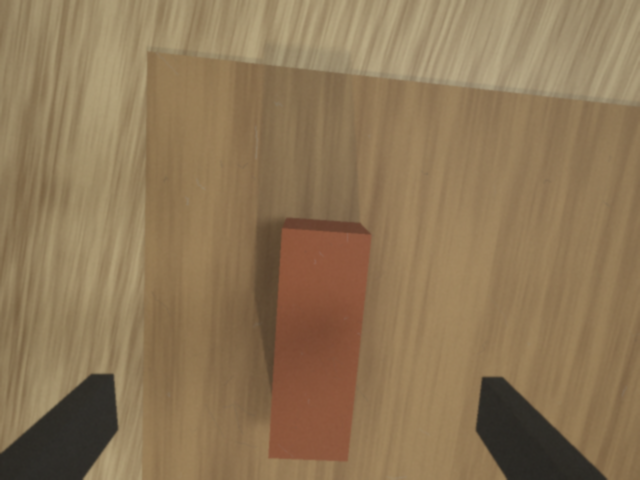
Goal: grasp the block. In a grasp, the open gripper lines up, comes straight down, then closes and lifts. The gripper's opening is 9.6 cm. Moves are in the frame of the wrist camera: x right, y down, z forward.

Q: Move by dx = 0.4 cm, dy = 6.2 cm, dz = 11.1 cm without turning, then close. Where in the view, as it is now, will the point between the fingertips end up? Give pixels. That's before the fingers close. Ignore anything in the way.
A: (318, 428)

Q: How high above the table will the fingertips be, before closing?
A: 1.7 cm

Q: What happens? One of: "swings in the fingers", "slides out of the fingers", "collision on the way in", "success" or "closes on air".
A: success

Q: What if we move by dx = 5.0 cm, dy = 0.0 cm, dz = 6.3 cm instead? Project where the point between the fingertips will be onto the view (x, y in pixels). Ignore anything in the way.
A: (424, 340)

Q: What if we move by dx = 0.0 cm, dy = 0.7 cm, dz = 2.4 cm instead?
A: (304, 392)
